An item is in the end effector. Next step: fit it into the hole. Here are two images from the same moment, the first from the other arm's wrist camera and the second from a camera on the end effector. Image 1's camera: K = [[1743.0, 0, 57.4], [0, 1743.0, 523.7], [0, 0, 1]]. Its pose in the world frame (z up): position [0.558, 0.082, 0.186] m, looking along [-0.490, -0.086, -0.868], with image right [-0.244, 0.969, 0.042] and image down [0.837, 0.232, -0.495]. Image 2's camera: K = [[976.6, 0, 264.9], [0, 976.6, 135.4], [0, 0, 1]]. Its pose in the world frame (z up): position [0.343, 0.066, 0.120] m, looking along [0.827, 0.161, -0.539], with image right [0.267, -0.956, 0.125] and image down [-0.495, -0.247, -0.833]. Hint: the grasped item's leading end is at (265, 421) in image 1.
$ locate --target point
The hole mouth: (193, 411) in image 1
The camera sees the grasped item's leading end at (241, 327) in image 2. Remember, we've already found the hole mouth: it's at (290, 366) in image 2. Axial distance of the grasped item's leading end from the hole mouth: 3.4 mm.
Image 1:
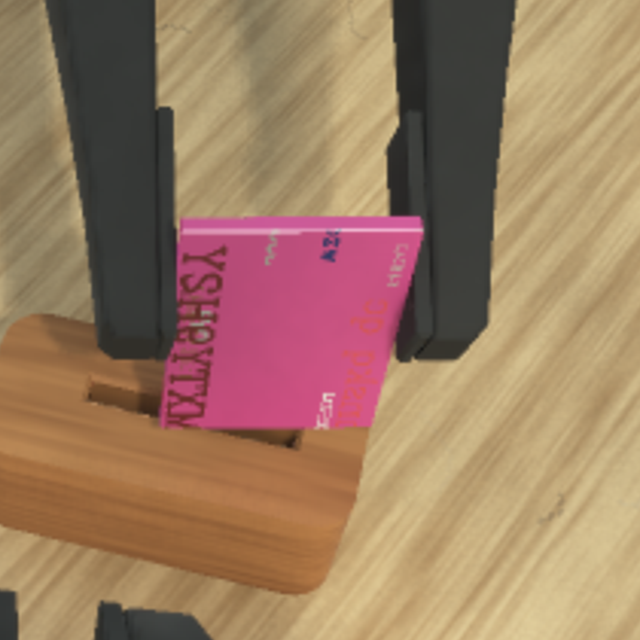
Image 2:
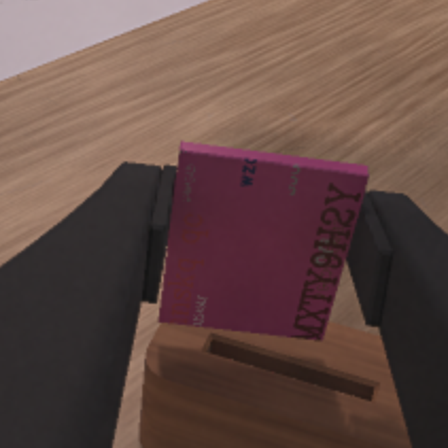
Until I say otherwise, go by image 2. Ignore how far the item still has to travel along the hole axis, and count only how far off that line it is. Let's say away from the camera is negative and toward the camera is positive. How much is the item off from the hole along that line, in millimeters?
-2.6 mm
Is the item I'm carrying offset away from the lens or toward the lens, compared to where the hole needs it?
It's offset away from the lens.
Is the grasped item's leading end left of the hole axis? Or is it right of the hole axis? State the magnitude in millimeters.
8.1 mm left
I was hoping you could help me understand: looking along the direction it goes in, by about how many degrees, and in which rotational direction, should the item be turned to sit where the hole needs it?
15° clockwise
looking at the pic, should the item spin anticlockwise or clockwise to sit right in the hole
clockwise
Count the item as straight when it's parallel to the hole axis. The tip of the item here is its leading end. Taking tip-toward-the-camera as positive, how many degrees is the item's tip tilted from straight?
-5 degrees
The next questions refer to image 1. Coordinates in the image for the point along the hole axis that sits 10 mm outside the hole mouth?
(202, 362)
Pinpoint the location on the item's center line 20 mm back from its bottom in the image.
(286, 304)
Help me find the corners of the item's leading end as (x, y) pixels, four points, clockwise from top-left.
(159, 415), (368, 413), (371, 428), (160, 429)
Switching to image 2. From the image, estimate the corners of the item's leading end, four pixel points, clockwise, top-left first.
(159, 312), (322, 331), (322, 342), (157, 323)
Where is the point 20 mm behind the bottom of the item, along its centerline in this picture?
(261, 227)
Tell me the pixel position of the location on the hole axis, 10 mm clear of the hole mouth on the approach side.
(300, 316)
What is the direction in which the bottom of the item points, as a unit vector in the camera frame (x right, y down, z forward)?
[-0.15, 0.78, 0.60]
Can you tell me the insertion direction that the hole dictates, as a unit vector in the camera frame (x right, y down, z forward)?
[-0.12, 0.83, 0.54]
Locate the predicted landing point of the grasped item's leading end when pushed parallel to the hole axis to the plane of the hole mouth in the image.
(238, 344)
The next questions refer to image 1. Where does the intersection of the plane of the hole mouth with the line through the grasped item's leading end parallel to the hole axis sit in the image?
(261, 437)
